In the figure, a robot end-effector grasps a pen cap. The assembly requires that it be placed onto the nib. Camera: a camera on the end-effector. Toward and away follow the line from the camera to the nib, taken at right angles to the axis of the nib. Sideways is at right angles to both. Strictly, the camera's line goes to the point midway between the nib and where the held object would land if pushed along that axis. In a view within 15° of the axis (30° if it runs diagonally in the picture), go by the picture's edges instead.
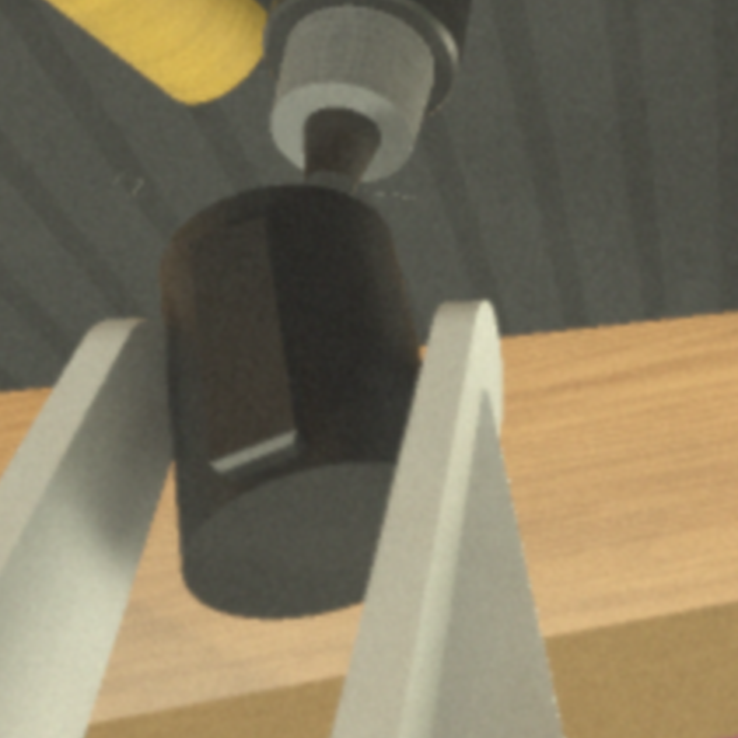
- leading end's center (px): (280, 263)
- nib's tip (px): (329, 187)
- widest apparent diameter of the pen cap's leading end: 236 px
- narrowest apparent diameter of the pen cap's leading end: 152 px
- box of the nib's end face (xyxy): [304, 170, 353, 203]
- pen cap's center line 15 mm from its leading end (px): (302, 398)
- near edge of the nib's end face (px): (333, 171)
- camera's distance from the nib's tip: 13.1 cm
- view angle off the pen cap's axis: 46°
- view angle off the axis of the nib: 48°
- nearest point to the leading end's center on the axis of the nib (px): (301, 293)
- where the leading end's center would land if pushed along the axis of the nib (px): (310, 156)
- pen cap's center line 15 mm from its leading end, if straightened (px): (240, 408)
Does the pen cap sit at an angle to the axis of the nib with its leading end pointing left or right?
left
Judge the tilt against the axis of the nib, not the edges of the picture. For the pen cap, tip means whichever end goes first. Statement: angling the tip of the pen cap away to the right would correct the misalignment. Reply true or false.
true
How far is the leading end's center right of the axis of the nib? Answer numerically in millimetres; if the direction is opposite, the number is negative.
-2.3
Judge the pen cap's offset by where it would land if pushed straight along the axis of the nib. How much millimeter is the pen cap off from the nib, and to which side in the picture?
2.3 mm to the left
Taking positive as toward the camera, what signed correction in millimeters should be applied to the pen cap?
-3.6 mm
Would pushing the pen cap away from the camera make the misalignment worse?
No
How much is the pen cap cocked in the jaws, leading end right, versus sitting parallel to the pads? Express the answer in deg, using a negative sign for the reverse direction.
-18
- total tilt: 18°
